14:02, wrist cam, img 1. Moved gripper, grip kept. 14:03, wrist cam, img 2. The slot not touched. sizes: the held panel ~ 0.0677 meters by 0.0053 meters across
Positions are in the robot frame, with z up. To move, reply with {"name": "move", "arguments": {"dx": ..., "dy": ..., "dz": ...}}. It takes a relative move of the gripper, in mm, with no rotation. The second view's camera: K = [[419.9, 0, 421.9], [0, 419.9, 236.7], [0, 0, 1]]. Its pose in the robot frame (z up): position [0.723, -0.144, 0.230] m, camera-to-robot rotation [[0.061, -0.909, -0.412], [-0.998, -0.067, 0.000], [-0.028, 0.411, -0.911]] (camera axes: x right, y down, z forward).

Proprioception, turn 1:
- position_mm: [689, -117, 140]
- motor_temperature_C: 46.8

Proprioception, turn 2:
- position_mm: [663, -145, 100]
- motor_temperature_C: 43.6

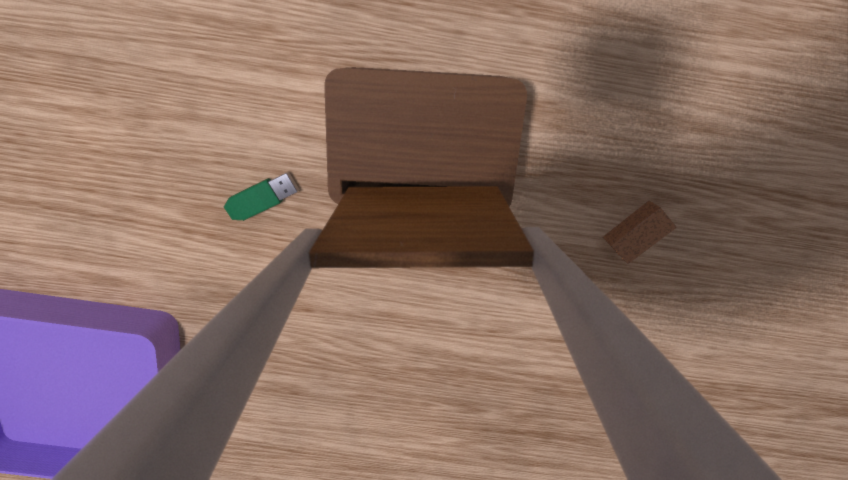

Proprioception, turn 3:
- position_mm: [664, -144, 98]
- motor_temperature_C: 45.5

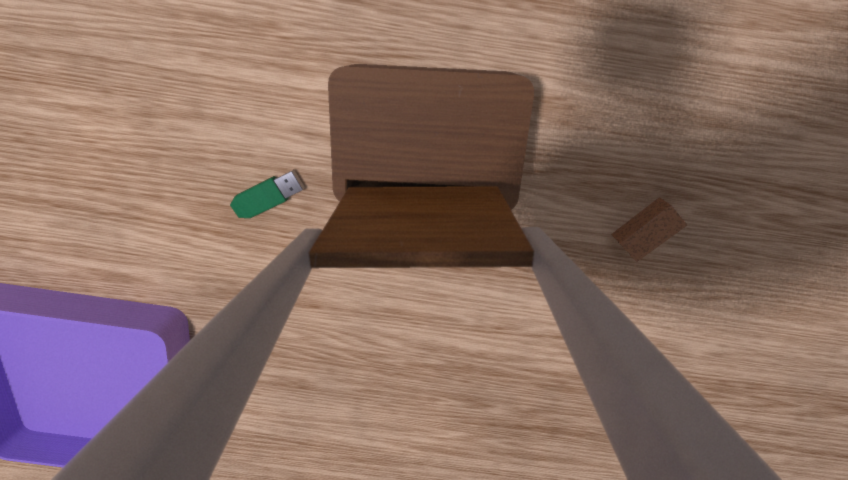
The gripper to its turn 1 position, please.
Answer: {"name": "move", "arguments": {"dx": 25, "dy": 27, "dz": 42}}
